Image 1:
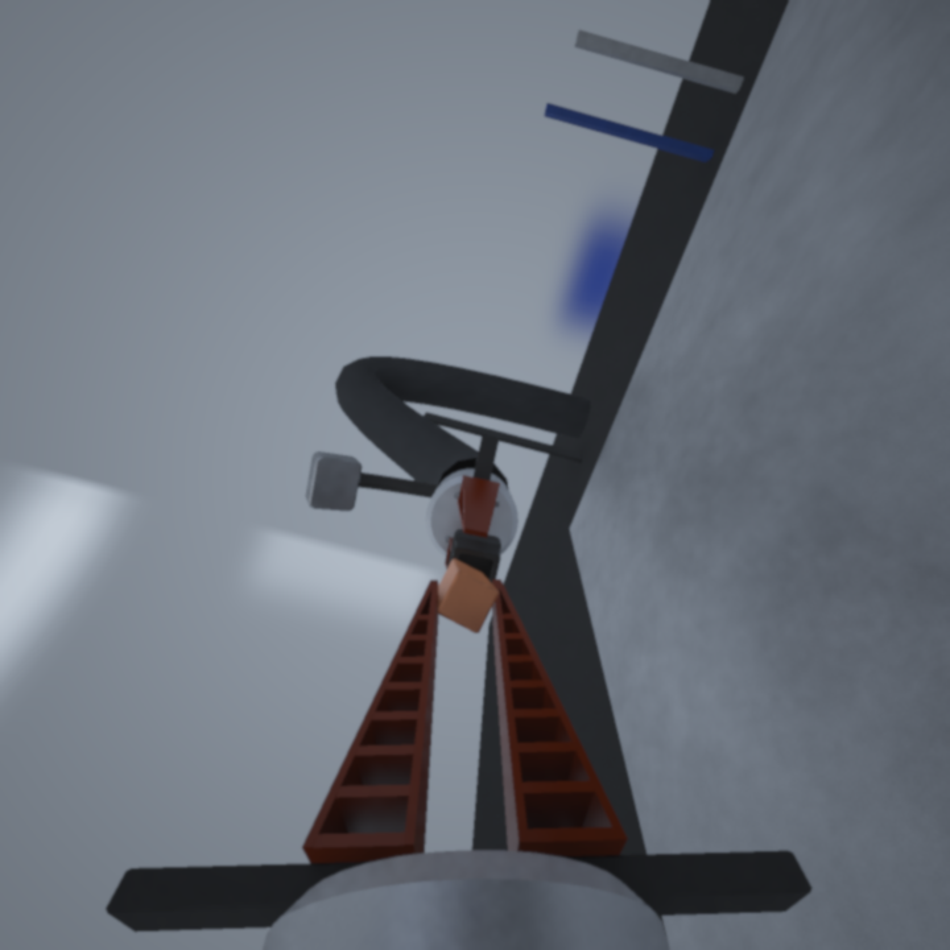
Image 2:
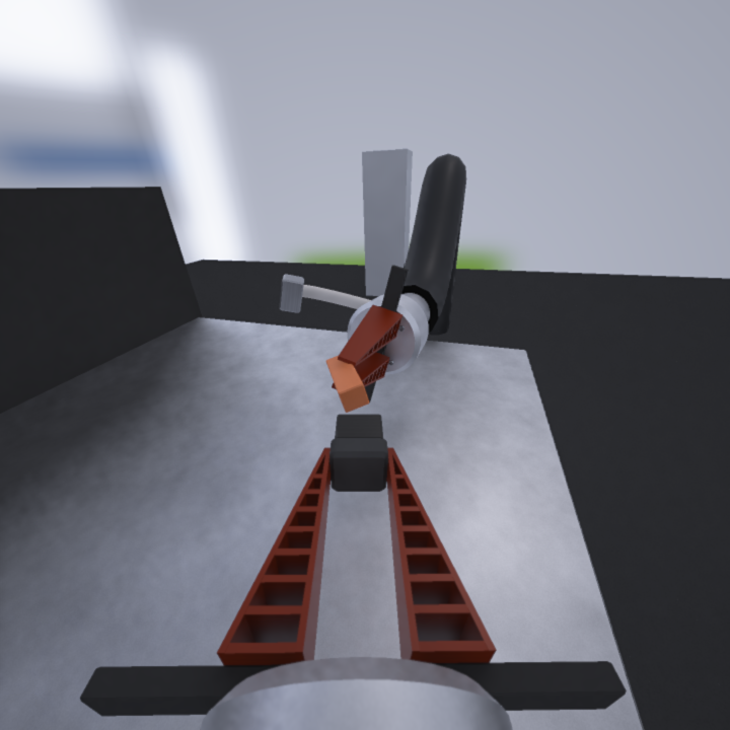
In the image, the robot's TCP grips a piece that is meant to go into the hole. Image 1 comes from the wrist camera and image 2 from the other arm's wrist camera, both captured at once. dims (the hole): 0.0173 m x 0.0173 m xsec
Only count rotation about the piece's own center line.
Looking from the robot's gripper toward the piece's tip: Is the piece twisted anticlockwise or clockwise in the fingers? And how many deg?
28 deg clockwise
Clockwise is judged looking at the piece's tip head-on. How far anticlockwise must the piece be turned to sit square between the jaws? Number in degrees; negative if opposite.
-28
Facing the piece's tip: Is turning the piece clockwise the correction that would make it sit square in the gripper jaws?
Yes
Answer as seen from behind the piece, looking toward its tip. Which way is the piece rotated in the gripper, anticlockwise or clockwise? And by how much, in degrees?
28 deg clockwise
